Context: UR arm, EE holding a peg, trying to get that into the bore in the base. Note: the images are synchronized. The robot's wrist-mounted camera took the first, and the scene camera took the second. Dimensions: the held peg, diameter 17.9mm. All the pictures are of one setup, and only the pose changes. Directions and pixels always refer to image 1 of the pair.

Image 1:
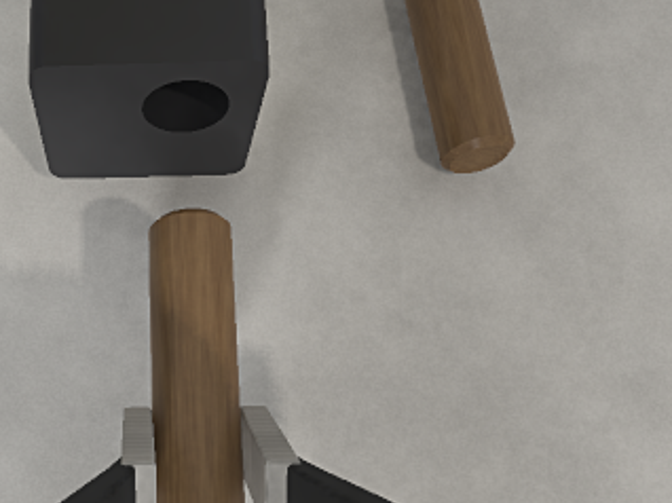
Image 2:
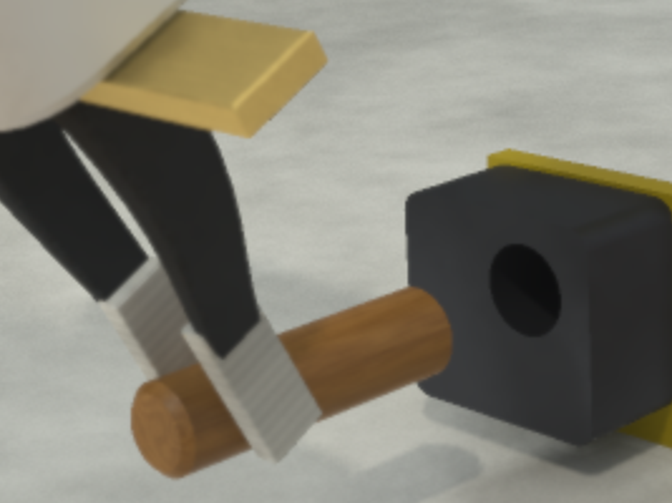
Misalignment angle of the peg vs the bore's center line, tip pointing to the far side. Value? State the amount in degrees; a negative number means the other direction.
0.0
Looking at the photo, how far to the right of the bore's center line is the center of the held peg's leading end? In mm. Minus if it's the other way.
0
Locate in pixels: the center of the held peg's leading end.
(189, 223)
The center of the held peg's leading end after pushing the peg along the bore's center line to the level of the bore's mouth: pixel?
(185, 107)
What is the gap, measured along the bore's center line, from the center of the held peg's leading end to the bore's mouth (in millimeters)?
29 mm

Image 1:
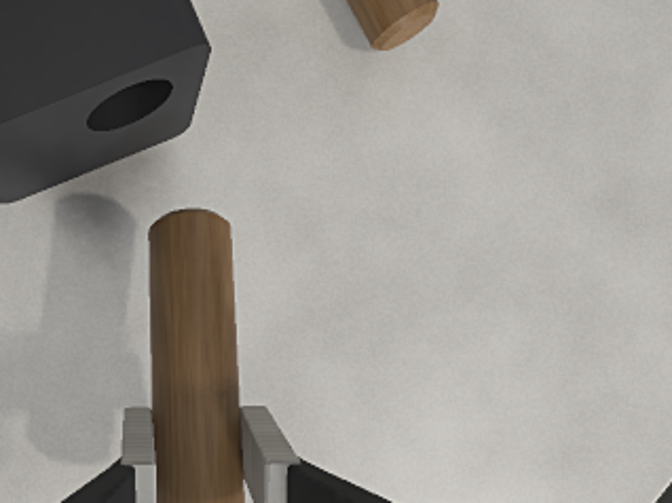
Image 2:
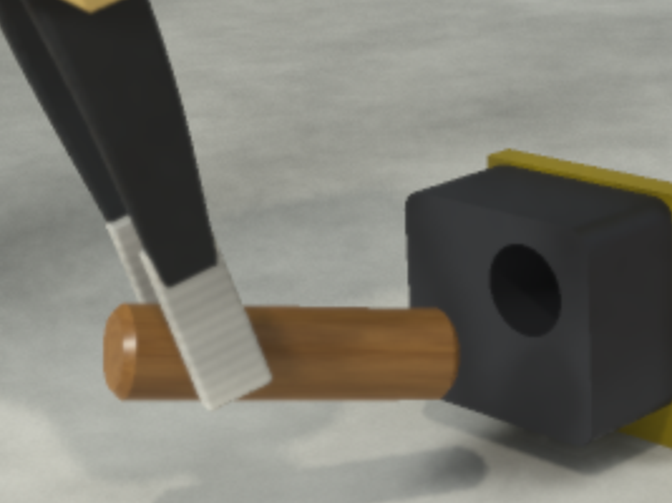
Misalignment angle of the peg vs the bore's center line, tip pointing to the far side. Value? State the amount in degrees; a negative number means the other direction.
15.9
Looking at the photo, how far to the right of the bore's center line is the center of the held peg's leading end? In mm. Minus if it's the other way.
2
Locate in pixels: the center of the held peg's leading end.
(189, 223)
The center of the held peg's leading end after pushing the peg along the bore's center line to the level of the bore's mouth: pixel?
(141, 111)
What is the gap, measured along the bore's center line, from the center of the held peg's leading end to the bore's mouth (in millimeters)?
27 mm

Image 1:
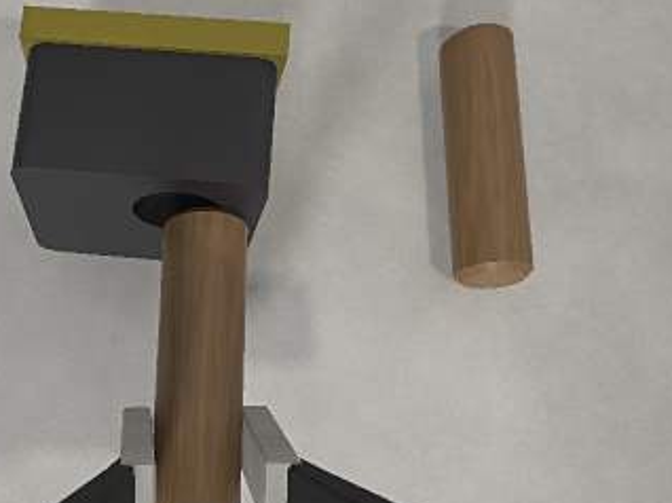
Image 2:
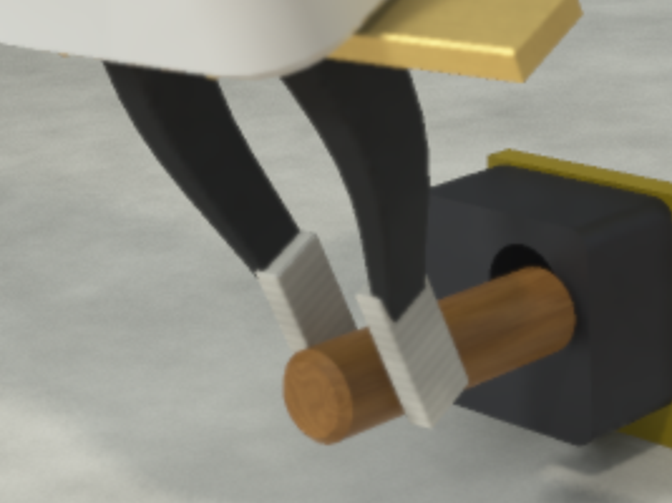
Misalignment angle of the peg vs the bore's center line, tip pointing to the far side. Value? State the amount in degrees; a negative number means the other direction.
1.6
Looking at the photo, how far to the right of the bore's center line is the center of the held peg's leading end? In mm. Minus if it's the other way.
6
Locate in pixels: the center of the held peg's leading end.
(205, 221)
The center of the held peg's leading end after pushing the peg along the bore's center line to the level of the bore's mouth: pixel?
(206, 219)
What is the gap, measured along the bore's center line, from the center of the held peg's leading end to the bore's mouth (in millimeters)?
1 mm

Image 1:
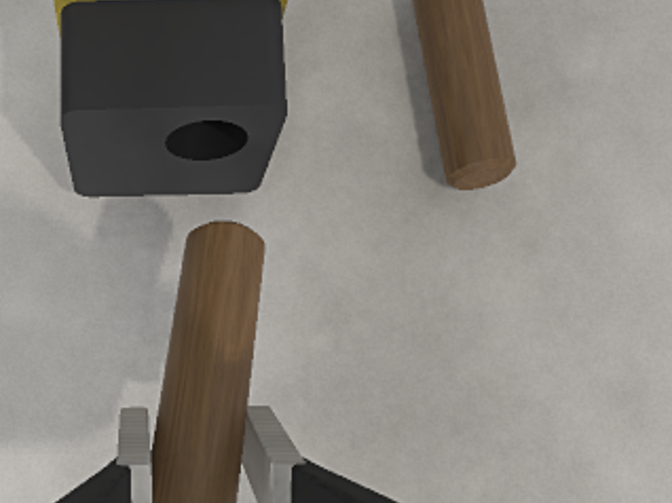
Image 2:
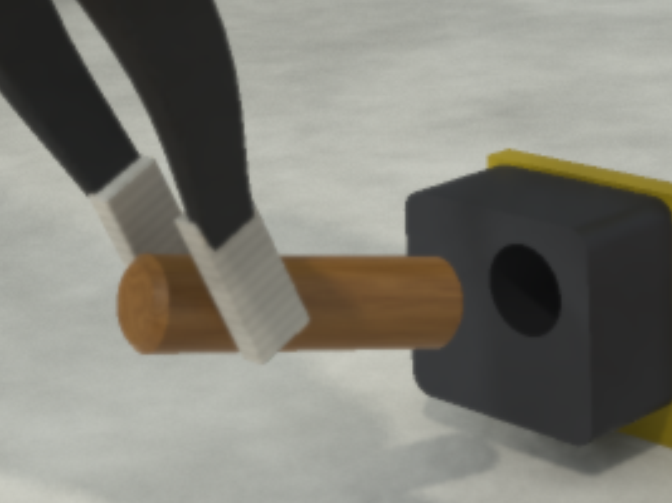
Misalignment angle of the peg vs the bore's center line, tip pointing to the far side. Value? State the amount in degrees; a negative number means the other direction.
14.3
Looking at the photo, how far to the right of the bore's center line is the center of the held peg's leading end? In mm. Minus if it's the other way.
4
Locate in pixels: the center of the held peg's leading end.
(225, 239)
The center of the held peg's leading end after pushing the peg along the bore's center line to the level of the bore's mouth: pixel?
(221, 129)
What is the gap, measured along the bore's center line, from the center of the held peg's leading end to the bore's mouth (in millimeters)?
27 mm

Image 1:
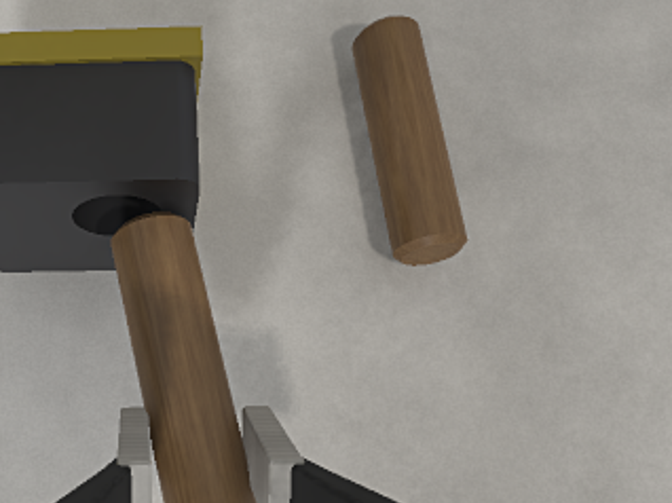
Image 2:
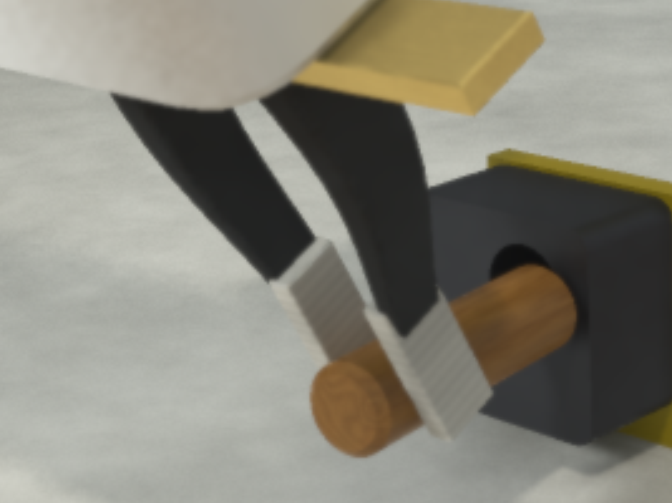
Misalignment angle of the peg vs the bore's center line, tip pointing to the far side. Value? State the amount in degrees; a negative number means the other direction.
1.0
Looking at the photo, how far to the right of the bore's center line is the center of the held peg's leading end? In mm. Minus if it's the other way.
7
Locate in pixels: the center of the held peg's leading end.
(149, 228)
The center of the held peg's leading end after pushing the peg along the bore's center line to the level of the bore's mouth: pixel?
(149, 218)
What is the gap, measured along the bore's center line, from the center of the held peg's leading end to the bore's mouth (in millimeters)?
2 mm
